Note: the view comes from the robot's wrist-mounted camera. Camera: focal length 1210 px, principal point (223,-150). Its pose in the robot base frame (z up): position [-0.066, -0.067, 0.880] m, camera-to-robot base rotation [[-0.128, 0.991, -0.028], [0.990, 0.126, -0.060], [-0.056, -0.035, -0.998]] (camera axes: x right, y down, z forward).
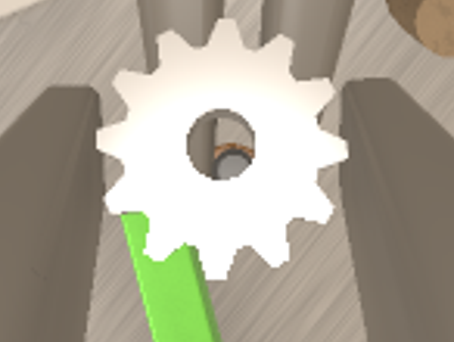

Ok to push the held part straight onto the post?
Not yet. Move the held part 1 mm right and 1 mm toward the bottom of the picture. Then push it straight on.

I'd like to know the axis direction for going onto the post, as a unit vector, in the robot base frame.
[0.27, -0.02, -0.96]

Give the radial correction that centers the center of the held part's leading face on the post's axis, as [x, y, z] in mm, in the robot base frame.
[1.2, 1.6, 0.3]

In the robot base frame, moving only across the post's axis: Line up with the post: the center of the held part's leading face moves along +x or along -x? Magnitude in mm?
1 mm +x

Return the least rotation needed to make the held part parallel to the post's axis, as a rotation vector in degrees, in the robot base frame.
[0, 0, 0]

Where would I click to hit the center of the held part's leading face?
(221,151)

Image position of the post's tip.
(234,170)

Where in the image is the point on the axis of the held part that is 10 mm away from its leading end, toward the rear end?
(221,144)

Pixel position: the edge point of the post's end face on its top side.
(234,154)

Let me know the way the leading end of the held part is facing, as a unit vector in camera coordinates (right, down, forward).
[0.00, 0.30, 0.95]

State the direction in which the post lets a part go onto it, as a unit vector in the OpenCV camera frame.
[0.00, 0.30, 0.95]

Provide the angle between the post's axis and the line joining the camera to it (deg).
2.6

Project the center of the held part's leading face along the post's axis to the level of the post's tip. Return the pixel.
(221,158)

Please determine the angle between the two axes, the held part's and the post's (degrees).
0.0
